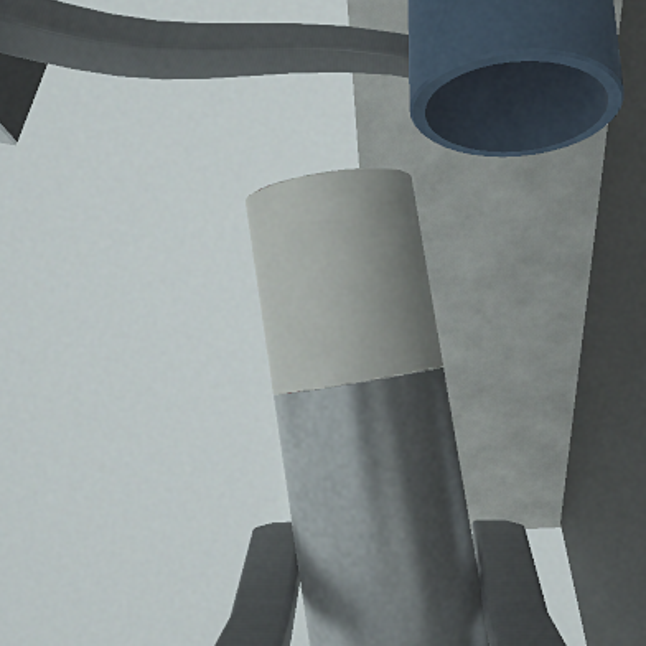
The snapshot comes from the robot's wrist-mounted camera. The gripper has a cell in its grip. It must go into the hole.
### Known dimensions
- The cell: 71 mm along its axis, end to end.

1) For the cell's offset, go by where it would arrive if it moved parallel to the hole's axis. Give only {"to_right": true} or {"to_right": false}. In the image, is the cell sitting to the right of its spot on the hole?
{"to_right": false}

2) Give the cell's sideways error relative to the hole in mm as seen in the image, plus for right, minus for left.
-24.2 mm

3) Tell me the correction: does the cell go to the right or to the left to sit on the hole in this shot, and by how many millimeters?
To the right, 24.2 millimeters

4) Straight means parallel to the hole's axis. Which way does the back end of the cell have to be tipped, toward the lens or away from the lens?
Toward the lens

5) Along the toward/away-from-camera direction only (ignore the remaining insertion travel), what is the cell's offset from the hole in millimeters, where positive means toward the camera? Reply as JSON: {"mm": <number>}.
{"mm": 1.8}

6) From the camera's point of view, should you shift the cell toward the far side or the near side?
The far side

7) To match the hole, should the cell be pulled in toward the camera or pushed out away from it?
Pushed out

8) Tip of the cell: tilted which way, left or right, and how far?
8° to the left

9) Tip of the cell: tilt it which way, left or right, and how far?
8° to the right
